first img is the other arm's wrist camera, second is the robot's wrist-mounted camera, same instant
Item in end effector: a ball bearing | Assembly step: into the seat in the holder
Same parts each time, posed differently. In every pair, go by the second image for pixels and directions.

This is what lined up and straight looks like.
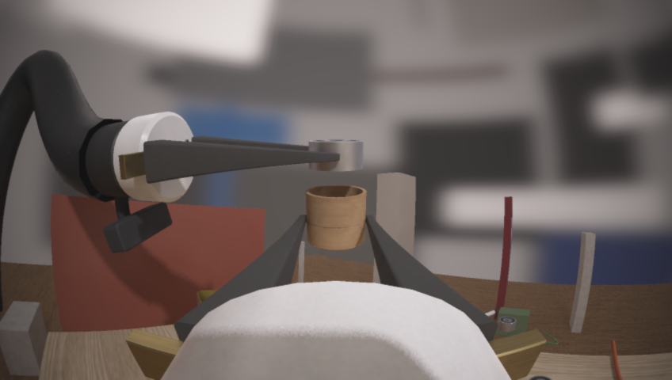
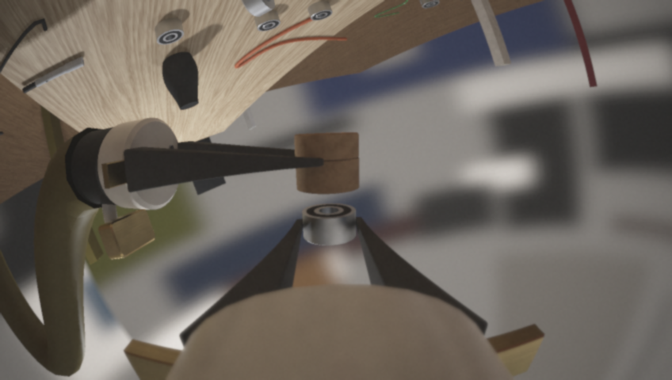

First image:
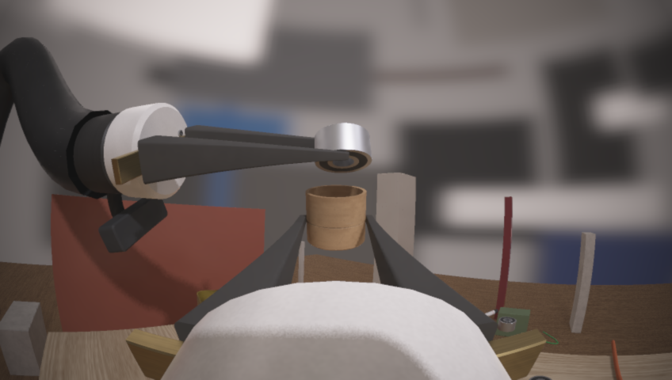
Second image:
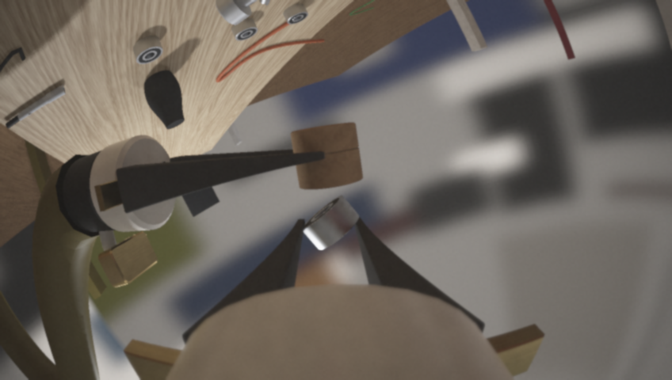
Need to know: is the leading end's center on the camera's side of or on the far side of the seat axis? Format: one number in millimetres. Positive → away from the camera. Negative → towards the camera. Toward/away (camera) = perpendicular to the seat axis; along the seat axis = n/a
5.1
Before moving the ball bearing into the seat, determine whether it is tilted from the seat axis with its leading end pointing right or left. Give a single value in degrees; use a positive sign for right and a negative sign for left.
-31
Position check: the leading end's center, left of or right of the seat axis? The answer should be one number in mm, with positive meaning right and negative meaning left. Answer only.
-8.3
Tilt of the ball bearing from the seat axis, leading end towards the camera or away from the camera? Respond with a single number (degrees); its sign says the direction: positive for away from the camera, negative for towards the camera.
6
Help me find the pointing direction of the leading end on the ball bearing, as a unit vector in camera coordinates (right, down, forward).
[-0.63, -0.77, -0.10]
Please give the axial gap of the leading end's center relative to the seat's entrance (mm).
18.5 mm

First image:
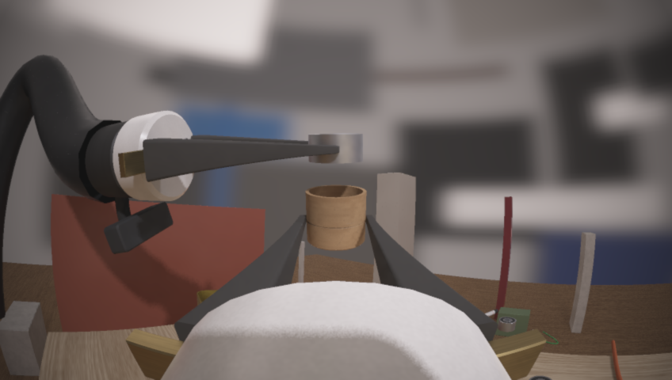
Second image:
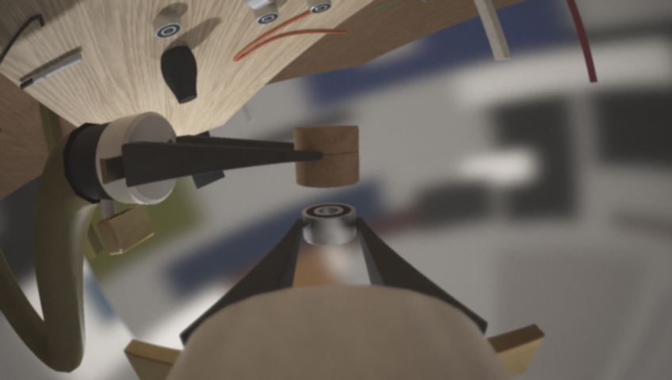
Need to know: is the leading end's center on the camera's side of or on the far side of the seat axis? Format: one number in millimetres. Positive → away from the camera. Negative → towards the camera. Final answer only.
-0.1
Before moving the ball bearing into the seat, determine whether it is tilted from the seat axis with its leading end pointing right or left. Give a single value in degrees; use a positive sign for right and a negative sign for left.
-1
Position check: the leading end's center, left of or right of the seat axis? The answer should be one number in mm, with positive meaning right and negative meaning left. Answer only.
-0.1
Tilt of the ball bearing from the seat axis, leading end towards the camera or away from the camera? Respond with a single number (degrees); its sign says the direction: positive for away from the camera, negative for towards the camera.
1
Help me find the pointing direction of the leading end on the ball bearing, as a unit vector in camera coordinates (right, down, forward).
[-0.04, -0.97, -0.23]
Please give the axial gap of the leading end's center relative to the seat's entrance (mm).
18.4 mm
